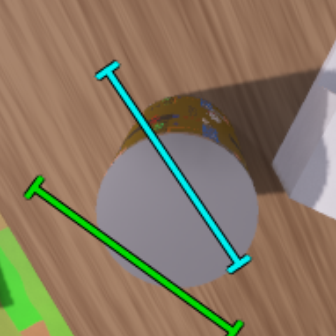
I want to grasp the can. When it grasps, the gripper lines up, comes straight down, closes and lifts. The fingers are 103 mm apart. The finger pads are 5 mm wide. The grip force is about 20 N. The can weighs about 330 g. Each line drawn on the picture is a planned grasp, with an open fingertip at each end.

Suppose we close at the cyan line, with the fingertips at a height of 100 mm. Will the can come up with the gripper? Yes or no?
Yes
